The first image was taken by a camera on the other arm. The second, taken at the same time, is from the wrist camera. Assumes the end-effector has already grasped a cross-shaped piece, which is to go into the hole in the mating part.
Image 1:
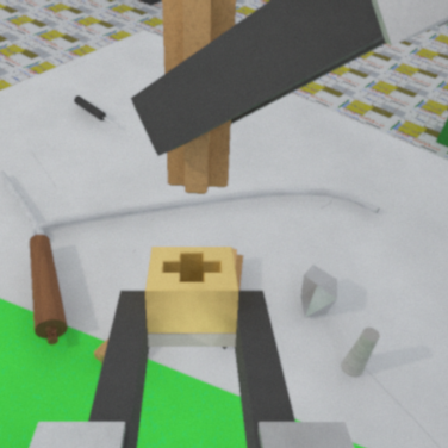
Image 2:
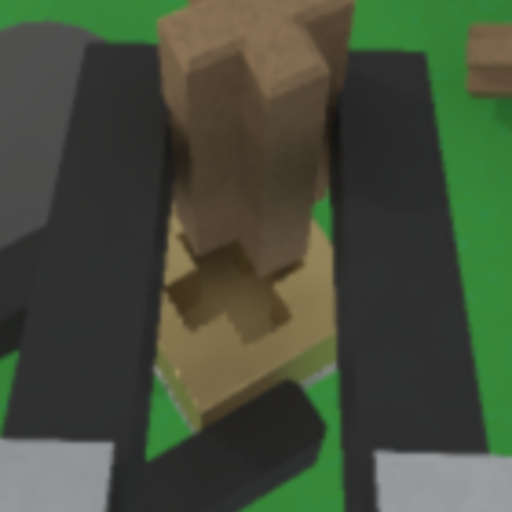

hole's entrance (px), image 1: (191, 266)
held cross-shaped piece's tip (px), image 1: (198, 183)
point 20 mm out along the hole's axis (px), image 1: (191, 212)
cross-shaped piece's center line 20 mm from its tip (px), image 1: (198, 118)
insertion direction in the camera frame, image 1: [0.00, 0.84, 0.55]
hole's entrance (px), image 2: (234, 275)
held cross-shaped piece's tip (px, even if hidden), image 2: (250, 208)
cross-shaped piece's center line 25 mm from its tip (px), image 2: (253, 126)
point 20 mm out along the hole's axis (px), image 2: (235, 225)
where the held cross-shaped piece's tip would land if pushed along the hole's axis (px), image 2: (248, 283)
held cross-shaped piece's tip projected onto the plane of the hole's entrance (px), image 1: (197, 264)

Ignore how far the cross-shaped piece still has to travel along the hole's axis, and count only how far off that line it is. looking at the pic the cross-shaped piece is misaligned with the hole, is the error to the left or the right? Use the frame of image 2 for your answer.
to the right

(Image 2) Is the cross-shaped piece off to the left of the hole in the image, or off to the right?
It's off to the right.

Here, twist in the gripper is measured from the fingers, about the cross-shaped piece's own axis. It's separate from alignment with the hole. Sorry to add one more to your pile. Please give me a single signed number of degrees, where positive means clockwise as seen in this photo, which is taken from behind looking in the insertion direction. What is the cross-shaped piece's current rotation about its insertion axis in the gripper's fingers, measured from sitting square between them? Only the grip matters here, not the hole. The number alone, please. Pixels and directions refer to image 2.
-28

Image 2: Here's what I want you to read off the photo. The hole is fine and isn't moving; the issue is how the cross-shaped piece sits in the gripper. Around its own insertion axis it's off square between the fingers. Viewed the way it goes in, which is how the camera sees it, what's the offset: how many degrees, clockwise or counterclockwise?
28 degrees counterclockwise

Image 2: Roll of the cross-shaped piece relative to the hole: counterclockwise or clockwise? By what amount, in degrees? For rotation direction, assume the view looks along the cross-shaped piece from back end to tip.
5 degrees clockwise

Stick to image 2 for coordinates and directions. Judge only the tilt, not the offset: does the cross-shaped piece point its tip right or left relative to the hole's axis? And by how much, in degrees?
0 degrees

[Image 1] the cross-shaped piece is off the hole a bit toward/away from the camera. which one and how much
away, 1.1 mm

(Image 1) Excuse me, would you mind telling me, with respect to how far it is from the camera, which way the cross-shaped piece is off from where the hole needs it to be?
Too far from the camera
